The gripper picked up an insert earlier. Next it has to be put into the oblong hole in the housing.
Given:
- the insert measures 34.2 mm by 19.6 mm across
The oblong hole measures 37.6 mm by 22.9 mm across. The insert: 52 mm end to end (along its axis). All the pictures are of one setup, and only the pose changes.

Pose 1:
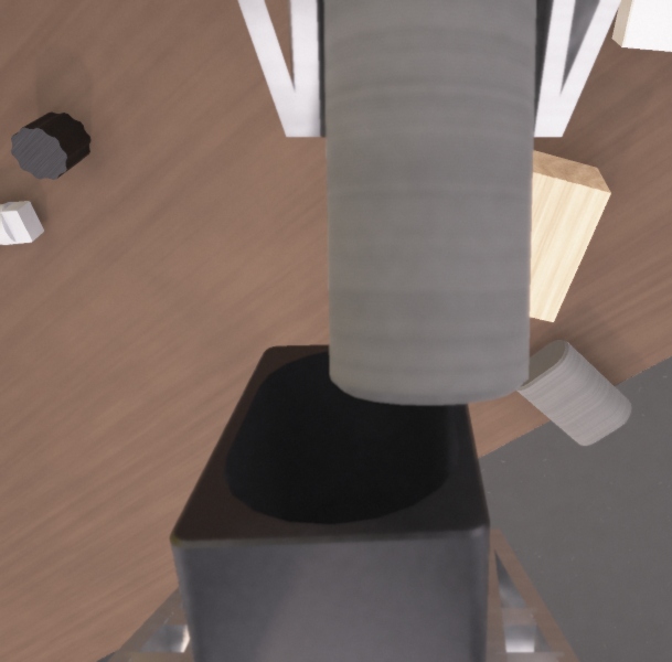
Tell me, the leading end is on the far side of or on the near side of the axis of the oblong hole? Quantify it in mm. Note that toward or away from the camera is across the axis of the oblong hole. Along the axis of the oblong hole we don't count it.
far side, 1 mm
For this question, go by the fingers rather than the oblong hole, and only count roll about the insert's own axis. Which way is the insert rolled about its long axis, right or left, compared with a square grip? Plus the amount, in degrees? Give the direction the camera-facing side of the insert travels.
left, 11 deg
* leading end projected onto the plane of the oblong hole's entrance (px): x=427, y=405

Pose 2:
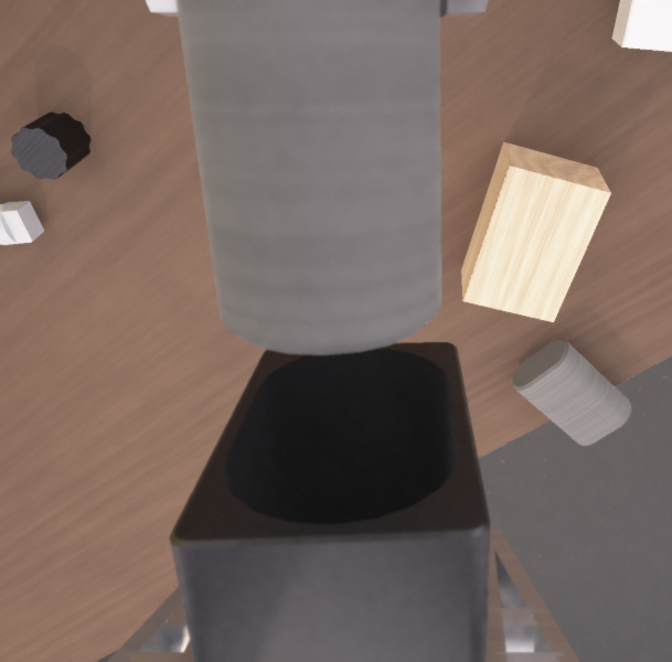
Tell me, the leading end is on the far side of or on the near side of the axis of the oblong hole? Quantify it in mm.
0 mm
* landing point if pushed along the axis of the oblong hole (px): x=349, y=414

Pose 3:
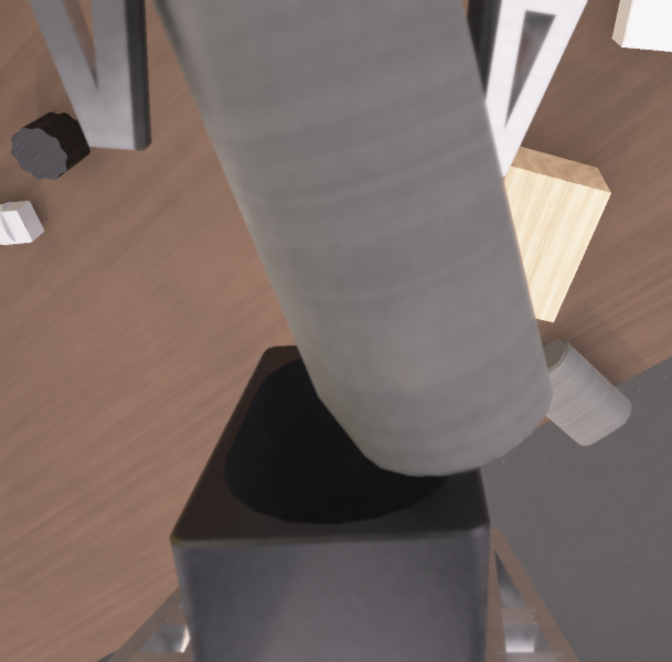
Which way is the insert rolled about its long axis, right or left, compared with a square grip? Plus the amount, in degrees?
right, 10 deg
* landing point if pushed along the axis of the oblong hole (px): x=425, y=413

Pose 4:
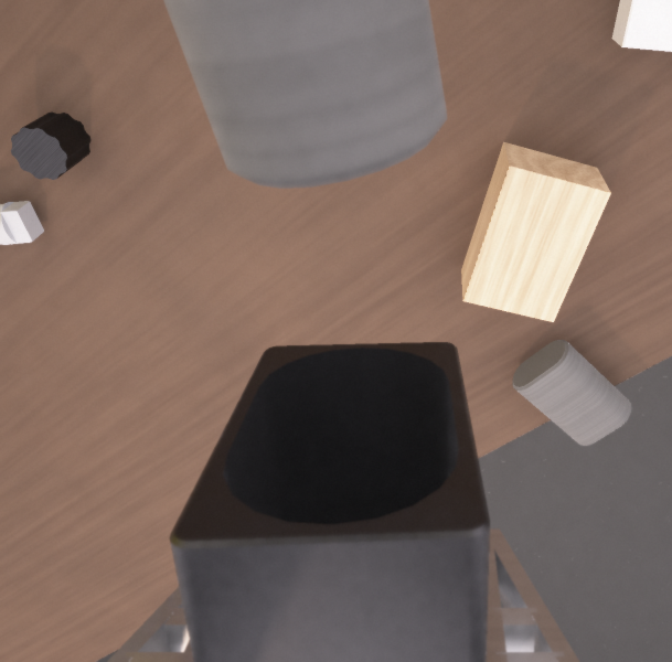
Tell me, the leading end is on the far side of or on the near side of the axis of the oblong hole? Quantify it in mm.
far side, 3 mm
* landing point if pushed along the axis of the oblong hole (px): x=353, y=401

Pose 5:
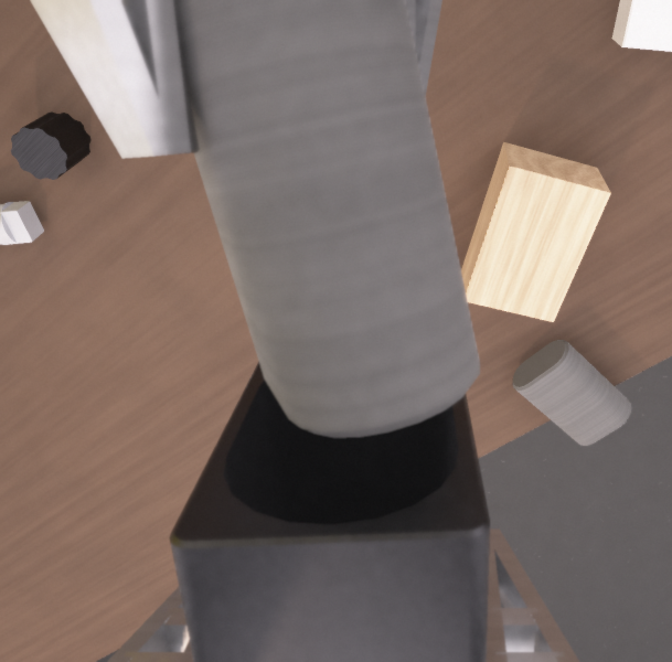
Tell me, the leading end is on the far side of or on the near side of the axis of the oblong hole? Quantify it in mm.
far side, 1 mm
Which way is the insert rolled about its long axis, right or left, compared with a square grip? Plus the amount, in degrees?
left, 31 deg
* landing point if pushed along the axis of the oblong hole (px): x=366, y=406

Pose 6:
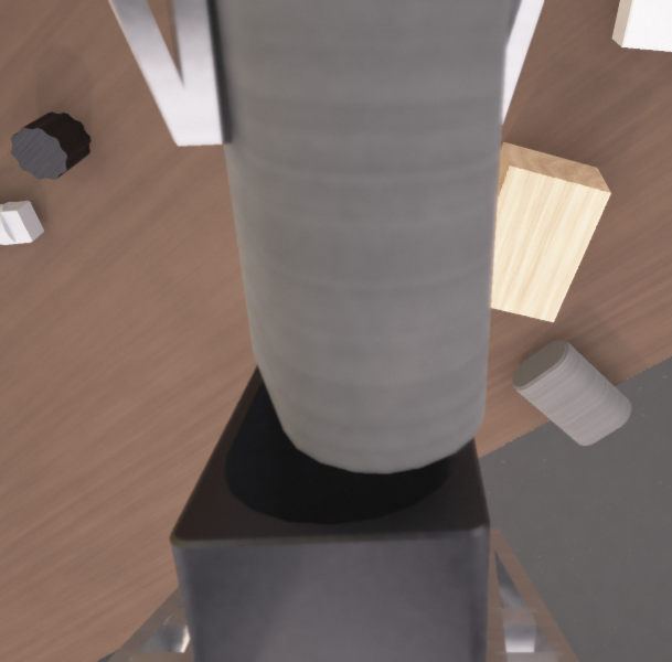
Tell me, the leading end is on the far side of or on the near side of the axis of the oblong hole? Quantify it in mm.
0 mm
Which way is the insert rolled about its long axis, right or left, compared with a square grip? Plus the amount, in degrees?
0 deg
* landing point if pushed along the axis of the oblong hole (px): x=362, y=415

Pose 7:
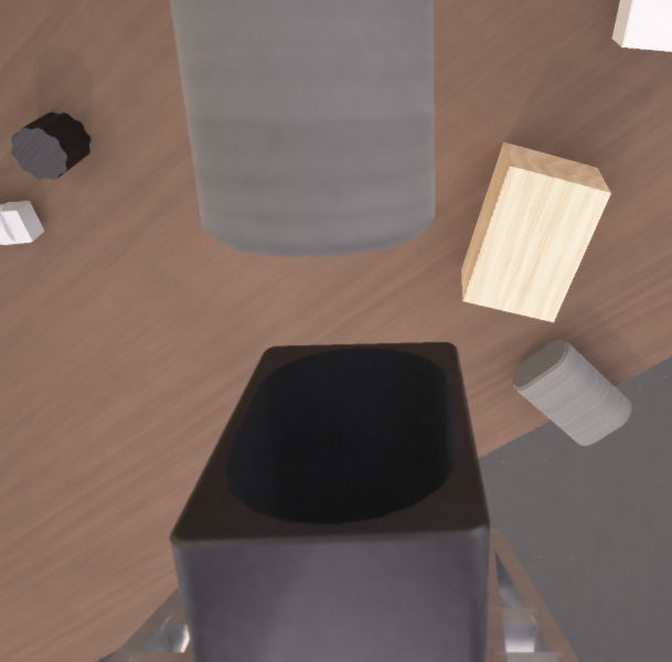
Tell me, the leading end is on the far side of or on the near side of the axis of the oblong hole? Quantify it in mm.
0 mm
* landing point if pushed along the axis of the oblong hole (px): x=345, y=413

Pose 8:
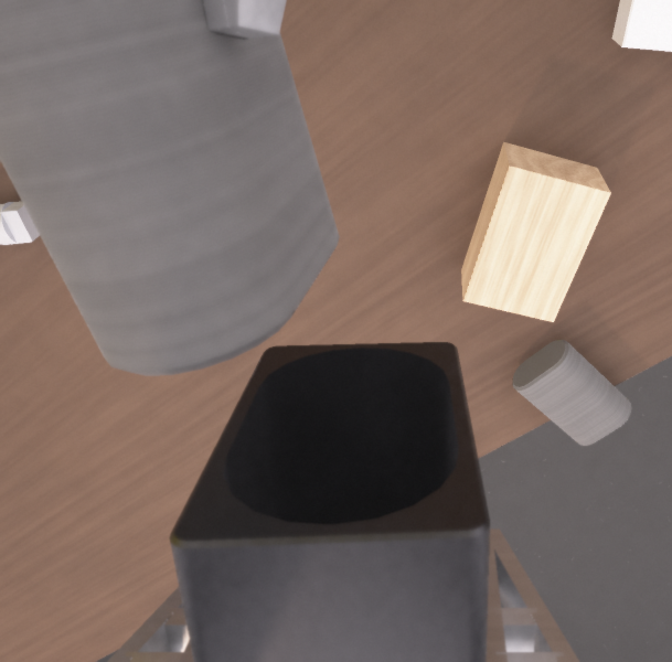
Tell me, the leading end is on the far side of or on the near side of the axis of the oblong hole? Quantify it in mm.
far side, 7 mm
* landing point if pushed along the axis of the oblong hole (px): x=251, y=395
